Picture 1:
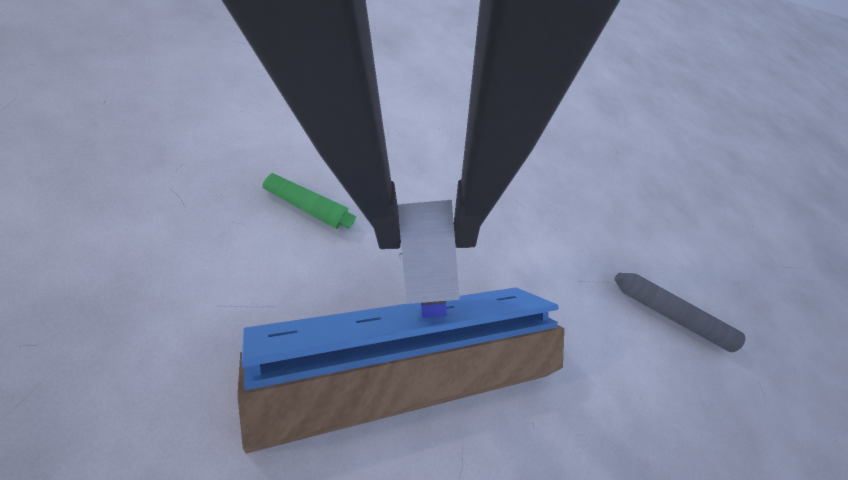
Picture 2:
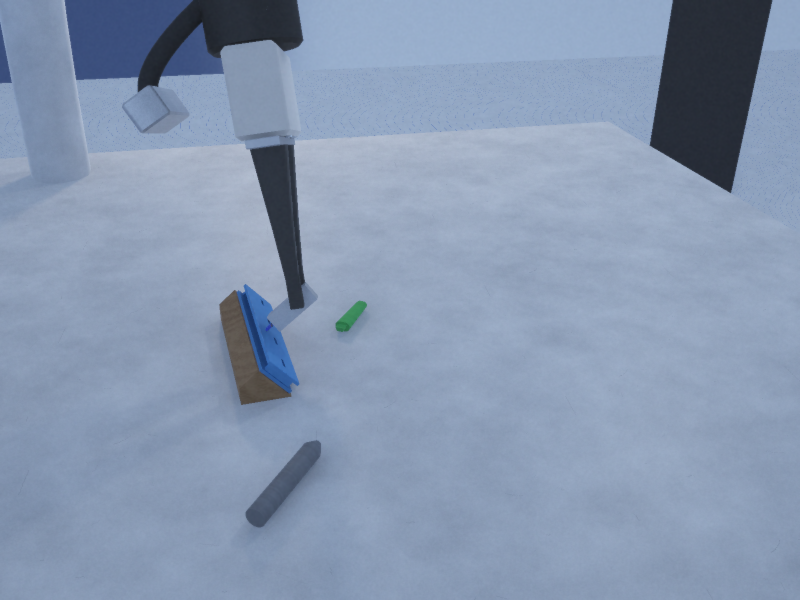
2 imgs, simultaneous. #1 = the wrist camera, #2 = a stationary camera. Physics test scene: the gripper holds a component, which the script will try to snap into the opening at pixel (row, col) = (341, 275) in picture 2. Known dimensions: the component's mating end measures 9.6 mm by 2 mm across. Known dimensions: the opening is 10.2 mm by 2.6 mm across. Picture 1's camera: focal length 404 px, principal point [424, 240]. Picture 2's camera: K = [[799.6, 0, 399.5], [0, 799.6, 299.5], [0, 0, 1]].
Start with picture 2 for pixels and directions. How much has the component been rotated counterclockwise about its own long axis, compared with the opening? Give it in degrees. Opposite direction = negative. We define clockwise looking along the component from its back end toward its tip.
-23
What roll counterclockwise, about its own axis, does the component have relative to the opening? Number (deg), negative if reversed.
-23
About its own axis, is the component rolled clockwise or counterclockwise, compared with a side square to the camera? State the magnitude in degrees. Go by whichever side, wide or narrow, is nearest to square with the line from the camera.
Can't tell exactly from this view: probably between 24° clockwise and 12° counterclockwise. I'd look again from closer, or from another side.
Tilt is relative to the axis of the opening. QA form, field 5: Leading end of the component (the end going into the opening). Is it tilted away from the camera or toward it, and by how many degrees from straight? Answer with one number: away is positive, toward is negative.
-4°
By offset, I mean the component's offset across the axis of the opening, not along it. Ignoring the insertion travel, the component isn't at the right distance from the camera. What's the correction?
Bring it closer to the camera.
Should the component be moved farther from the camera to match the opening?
No
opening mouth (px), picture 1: [442, 308]
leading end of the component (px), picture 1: [434, 316]
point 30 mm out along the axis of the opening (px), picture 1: [441, 236]
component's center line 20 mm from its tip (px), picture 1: [430, 265]
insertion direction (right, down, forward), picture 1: [0.02, 0.99, 0.16]
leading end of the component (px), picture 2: [266, 329]
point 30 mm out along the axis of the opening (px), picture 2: [304, 313]
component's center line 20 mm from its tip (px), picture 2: [286, 311]
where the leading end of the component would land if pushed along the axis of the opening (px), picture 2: [266, 329]
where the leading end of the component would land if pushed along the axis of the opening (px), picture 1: [434, 317]
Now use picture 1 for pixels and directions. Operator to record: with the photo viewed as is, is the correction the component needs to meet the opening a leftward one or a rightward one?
Rightward
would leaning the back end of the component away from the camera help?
no
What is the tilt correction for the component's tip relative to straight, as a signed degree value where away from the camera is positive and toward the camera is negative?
+3°
